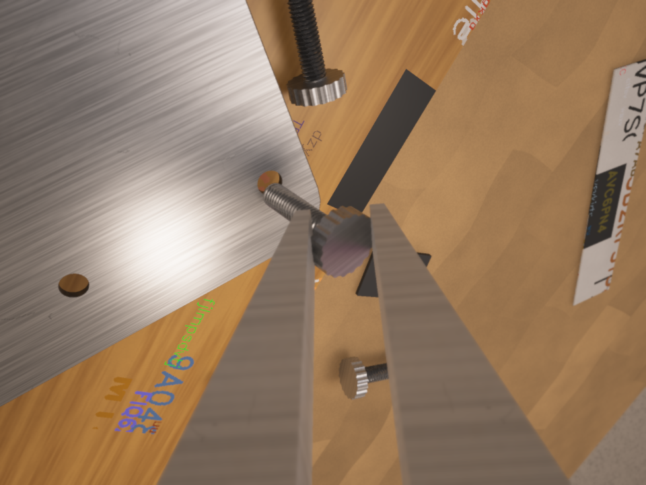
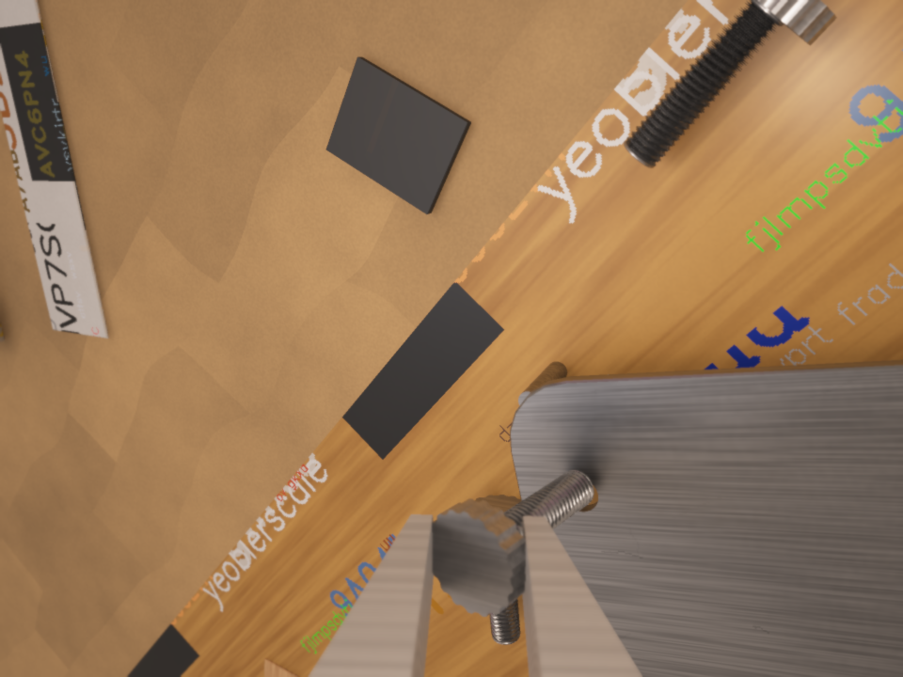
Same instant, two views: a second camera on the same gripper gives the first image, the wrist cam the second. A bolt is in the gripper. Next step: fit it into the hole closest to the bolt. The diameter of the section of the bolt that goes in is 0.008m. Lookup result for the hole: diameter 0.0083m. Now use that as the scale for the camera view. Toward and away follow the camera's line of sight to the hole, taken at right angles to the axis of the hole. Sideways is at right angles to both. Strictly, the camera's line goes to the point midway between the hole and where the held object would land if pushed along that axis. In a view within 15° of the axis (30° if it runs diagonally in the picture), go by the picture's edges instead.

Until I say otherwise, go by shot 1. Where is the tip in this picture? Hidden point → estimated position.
[272, 194]
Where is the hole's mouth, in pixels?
[270, 183]
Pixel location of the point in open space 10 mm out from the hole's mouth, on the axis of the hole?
[280, 195]
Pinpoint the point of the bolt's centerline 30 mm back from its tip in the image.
[332, 234]
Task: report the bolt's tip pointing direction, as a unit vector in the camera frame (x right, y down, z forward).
[-0.61, -0.44, 0.66]
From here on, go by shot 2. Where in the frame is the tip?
[578, 487]
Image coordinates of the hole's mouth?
[579, 494]
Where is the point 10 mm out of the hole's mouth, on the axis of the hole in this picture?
[564, 518]
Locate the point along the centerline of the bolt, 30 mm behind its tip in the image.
[493, 545]
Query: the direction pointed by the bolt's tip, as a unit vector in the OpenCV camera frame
[0.64, -0.20, 0.74]
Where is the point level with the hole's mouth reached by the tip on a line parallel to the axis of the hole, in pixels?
[581, 482]
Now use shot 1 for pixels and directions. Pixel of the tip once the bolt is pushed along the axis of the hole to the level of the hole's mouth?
[270, 191]
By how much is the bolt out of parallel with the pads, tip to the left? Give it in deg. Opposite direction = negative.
+38
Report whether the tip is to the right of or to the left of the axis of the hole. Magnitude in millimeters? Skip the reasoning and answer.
Right, 0.1 mm
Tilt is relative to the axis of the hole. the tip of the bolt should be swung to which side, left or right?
right
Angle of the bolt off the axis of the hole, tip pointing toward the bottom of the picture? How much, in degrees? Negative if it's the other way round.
-3
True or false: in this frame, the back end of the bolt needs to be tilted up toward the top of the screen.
True
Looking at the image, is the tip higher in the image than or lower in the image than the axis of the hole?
Lower
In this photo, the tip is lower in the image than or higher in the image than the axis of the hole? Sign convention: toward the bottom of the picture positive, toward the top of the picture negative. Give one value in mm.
+3.0
